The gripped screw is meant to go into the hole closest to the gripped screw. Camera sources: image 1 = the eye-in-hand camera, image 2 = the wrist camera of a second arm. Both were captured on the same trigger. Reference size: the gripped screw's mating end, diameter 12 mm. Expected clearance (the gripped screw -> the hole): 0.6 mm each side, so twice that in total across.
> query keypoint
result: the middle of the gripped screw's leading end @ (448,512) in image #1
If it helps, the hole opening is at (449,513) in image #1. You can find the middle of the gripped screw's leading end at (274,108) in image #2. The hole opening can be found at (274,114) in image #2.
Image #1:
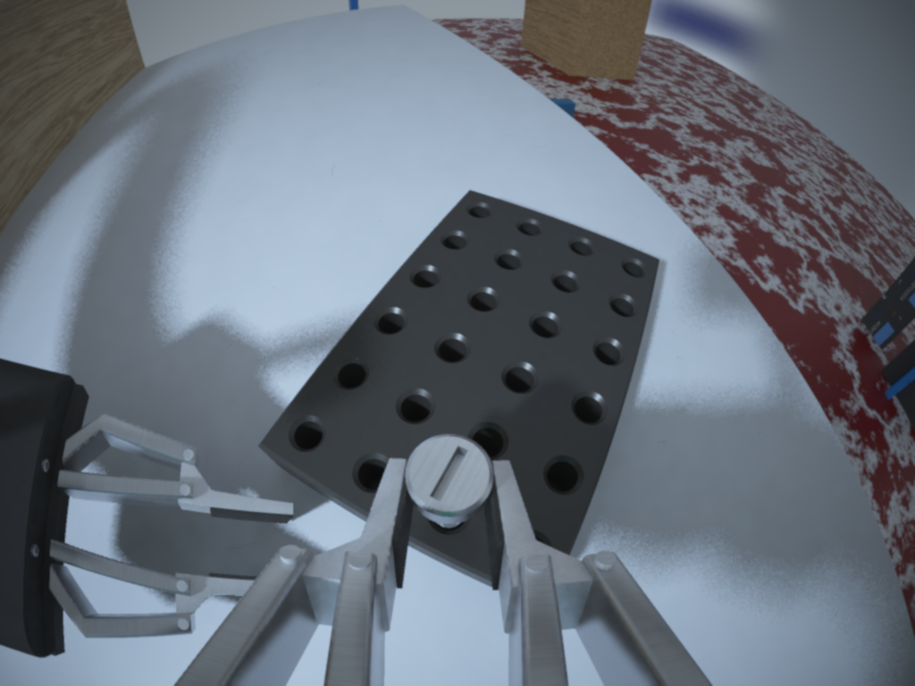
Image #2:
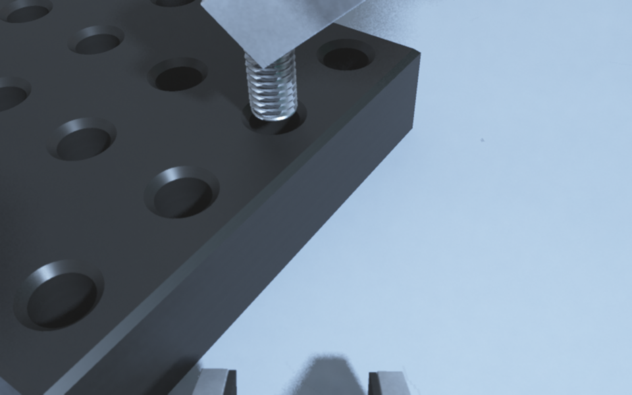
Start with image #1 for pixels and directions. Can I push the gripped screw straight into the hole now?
Yes. It's lined up and straight, so push it straight in.
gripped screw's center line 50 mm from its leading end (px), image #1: (449,474)
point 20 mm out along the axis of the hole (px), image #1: (449,501)
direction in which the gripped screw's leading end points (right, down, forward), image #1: [-0.02, 0.57, 0.82]
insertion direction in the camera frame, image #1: [-0.02, 0.57, 0.82]
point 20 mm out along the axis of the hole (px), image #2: (268,44)
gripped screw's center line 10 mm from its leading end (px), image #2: (271,74)
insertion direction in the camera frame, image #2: [0.02, 0.71, 0.70]
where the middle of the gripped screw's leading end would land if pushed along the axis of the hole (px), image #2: (274,114)
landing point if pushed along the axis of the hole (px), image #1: (448,513)
